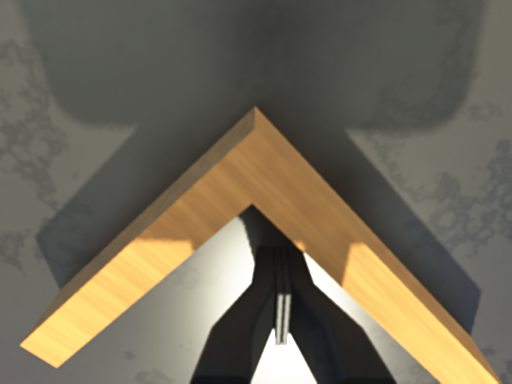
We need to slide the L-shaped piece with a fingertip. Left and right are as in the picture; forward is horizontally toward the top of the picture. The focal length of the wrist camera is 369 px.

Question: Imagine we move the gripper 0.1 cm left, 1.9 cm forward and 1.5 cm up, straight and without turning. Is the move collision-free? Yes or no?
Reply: No

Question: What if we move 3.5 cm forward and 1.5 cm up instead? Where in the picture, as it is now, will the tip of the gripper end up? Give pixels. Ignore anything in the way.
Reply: [283, 209]

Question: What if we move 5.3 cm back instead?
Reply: [275, 366]
